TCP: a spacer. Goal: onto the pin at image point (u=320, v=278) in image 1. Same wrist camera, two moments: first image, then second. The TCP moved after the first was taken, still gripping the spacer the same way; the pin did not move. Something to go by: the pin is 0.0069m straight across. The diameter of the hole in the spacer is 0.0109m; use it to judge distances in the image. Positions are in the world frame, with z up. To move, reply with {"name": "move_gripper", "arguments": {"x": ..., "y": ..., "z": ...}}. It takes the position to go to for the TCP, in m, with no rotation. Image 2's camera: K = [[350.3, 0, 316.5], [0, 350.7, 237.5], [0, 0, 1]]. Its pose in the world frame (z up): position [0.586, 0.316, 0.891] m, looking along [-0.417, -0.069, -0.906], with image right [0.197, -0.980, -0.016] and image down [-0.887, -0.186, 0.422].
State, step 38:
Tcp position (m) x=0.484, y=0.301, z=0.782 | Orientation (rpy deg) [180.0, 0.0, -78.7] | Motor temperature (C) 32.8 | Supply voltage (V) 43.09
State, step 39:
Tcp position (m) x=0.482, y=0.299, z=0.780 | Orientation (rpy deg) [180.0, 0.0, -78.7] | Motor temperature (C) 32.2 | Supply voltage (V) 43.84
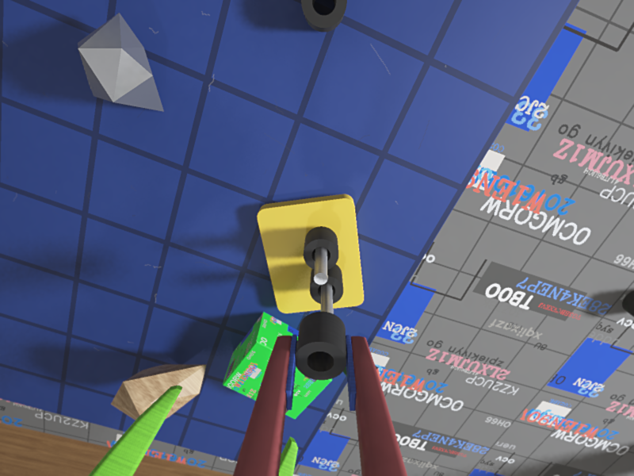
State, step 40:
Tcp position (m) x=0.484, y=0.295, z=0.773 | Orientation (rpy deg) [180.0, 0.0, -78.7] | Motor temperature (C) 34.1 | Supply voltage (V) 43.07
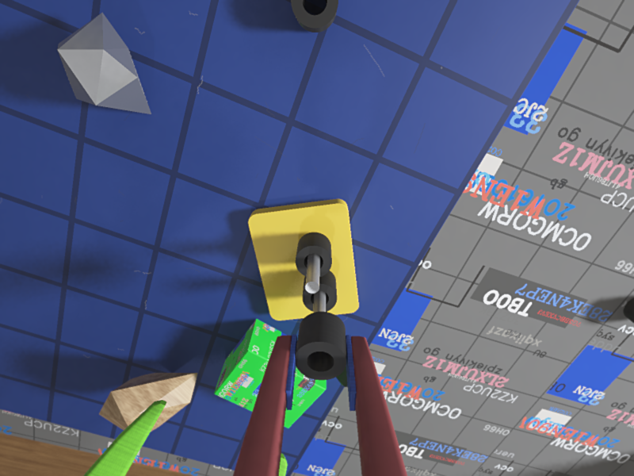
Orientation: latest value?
[180.0, 0.0, -78.7]

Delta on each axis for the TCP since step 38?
x=0.000, y=-0.006, z=-0.009

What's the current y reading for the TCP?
0.295 m
